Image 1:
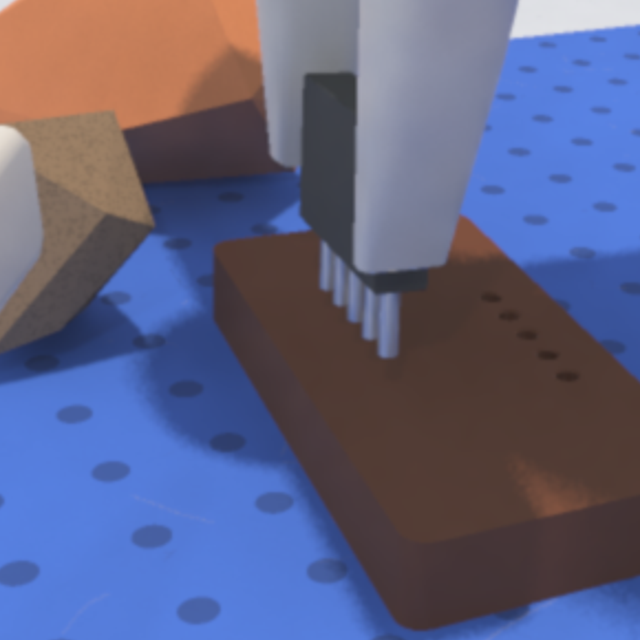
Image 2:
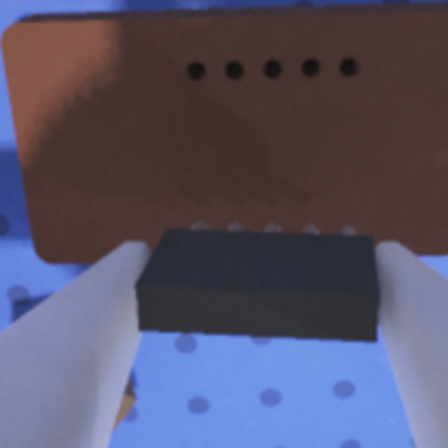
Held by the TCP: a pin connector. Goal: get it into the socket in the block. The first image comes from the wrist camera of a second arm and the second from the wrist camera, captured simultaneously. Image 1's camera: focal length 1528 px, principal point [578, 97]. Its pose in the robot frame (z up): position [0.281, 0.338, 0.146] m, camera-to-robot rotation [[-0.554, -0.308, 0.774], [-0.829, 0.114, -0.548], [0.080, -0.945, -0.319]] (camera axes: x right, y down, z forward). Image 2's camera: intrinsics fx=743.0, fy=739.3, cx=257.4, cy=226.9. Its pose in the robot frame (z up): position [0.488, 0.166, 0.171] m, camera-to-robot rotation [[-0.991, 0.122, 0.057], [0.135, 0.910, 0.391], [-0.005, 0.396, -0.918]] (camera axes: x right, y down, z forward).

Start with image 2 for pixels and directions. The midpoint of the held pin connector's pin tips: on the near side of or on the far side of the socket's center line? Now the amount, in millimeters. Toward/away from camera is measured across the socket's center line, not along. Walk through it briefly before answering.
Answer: Image 2: leading end at [273, 230], socket at [272, 69]
Image 1: leading end at [356, 318], socket at [527, 333]
Let g be the gap along the axis, d the offset away from image 2's camera, and s the offset to the right in image 2
s ≈ -1.4 mm
In image 2 it looks 34.0 mm out along the axis: 0.2 g + 0.98 d + 0.02 s = 34.0
In image 1 it looks 0.4 mm out along the axis: 0.89 g - 0.23 d - 0.4 s = 0.4
Solving: g = 8.4 mm, d = 33.0 mm
Answer: far side, 33.0 mm
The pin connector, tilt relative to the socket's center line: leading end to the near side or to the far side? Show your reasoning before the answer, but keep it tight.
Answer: If it were straight, the pin connector would be seen about 24° from end-on
It's seen about 22° from end-on
Its tail end leans 24 - 22 = 2° to the near side, so its leading end points to the far side
Answer: far side
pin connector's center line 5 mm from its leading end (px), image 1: [357, 291]
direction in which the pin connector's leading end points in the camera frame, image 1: [-0.07, 0.97, 0.23]
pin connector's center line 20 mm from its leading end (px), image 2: [265, 268]
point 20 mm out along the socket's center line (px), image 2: [273, 91]
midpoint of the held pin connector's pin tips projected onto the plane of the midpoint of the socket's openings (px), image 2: [272, 215]
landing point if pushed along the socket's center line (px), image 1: [355, 361]
